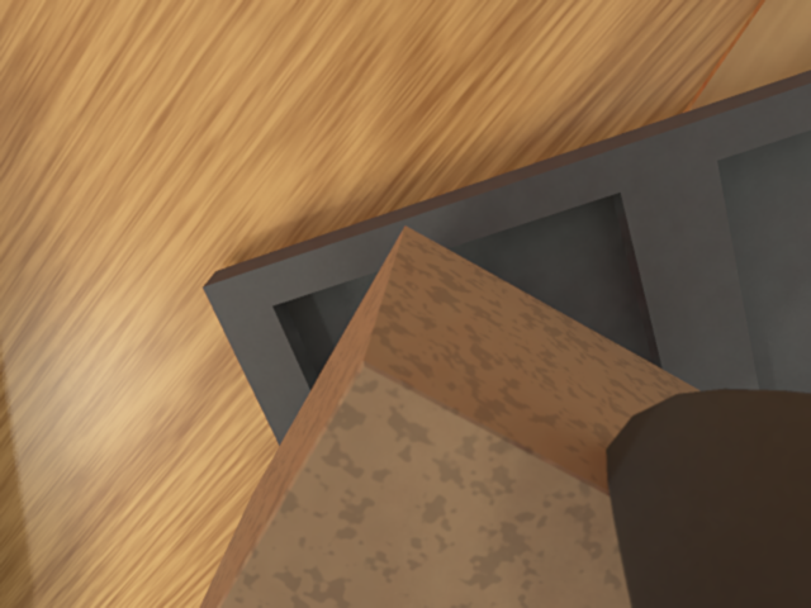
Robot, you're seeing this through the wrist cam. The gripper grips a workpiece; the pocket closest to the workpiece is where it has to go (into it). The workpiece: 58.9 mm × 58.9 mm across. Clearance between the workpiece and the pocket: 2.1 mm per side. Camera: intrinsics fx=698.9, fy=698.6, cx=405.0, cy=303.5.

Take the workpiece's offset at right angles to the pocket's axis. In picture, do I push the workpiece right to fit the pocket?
Yes
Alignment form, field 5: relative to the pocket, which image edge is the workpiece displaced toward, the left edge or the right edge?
Left edge
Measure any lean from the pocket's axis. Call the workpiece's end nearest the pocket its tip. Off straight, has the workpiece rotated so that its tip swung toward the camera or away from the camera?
Away from the camera
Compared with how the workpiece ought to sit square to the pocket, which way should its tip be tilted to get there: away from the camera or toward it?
Toward it
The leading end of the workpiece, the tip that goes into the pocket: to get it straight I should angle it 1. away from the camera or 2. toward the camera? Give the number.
2
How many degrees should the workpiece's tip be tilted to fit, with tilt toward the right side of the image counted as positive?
-3°
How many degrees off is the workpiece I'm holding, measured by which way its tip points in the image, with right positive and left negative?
3°
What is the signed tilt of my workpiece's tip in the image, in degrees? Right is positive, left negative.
3°
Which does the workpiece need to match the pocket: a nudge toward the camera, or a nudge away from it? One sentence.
It needs a nudge toward the camera.
